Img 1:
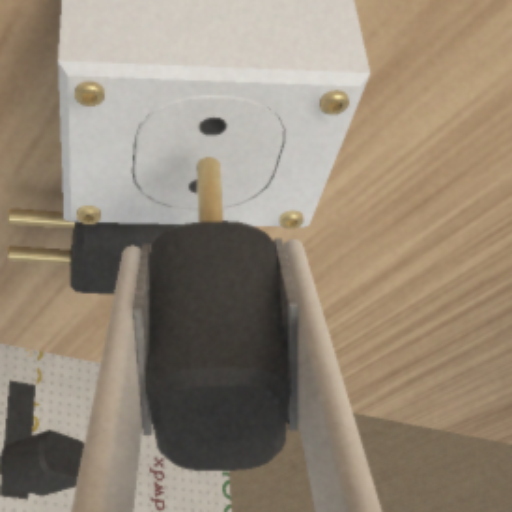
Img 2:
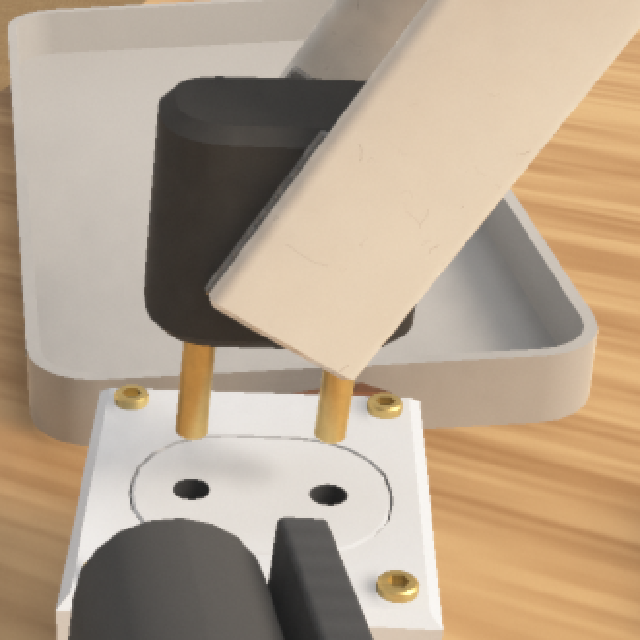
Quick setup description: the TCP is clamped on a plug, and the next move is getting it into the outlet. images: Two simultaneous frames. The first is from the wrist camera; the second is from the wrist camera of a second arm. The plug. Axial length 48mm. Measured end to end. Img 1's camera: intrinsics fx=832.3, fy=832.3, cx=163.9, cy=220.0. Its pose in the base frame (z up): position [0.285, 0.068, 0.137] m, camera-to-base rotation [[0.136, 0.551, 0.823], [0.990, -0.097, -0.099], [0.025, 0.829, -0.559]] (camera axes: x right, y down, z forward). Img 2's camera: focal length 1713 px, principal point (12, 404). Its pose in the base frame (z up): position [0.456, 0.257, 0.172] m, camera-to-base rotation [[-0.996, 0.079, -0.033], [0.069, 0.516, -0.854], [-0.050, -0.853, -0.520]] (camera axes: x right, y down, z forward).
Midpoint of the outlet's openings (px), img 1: (206, 157)
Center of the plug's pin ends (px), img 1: (209, 196)
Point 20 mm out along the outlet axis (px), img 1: (212, 243)
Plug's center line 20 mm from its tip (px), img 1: (213, 283)
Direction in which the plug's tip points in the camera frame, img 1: [0.00, -0.78, 0.62]
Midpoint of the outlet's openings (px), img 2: (259, 492)
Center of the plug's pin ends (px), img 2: (260, 436)
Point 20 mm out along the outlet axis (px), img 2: (263, 368)
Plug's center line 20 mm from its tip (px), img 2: (276, 305)
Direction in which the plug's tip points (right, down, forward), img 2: [-0.03, 0.86, 0.50]
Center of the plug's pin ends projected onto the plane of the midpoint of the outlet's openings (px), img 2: (258, 492)
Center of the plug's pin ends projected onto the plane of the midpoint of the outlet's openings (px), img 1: (207, 158)
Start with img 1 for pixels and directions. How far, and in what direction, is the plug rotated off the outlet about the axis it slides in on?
9 degrees counterclockwise
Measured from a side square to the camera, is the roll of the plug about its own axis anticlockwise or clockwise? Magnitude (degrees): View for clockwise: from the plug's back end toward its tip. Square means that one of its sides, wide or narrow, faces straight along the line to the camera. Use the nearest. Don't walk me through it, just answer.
0°
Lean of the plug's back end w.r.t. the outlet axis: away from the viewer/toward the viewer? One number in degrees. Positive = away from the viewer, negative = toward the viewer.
-5
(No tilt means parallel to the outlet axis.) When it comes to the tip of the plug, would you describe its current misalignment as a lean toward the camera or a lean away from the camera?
Away
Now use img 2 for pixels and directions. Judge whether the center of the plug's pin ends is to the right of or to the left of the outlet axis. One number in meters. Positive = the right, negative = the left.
-0.0001
